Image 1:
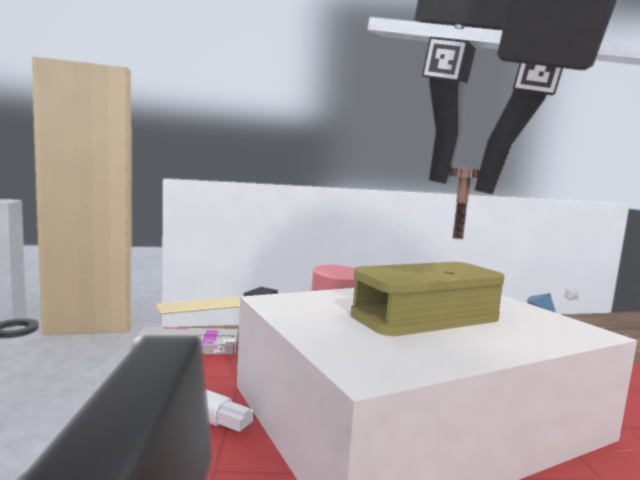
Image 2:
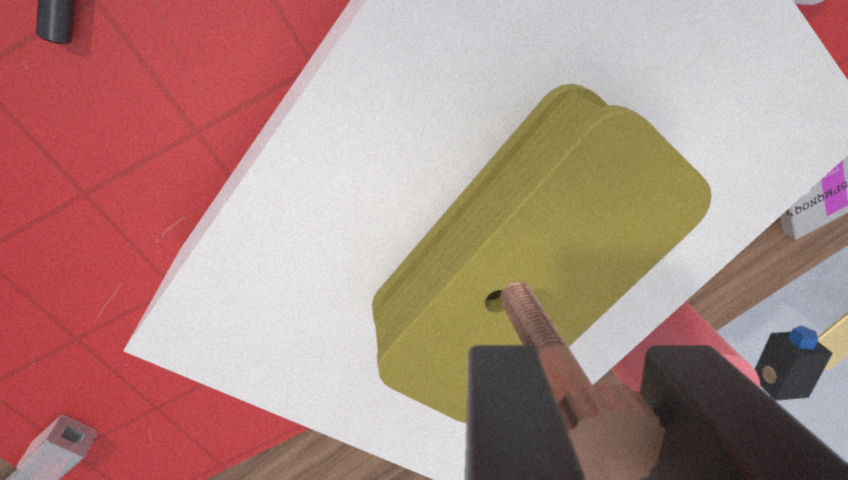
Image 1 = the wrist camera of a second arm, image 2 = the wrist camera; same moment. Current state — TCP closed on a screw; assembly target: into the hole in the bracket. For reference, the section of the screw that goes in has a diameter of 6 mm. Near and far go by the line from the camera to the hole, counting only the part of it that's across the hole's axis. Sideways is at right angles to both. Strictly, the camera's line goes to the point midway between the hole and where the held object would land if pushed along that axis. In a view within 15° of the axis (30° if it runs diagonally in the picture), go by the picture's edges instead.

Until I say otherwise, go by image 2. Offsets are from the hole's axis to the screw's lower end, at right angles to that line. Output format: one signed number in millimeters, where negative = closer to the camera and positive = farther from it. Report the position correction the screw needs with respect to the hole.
17.3

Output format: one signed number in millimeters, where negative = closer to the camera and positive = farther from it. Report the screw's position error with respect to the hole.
-17.3

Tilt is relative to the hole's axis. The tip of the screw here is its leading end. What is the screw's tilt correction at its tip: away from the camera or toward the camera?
The tip needs 3° toward the camera.

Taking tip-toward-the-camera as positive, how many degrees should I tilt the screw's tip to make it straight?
3 degrees
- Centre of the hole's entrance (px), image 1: [449, 272]
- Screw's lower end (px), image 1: [457, 238]
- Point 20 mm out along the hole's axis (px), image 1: [453, 237]
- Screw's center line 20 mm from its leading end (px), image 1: [462, 199]
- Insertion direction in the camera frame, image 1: [-0.06, 0.99, 0.16]
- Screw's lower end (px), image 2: [515, 295]
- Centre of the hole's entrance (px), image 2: [498, 301]
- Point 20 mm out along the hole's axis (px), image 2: [525, 359]
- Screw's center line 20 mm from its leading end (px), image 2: [557, 367]
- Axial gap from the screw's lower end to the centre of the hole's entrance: 22.1 mm
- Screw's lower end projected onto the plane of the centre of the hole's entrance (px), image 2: [484, 237]
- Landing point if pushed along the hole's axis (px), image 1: [453, 280]
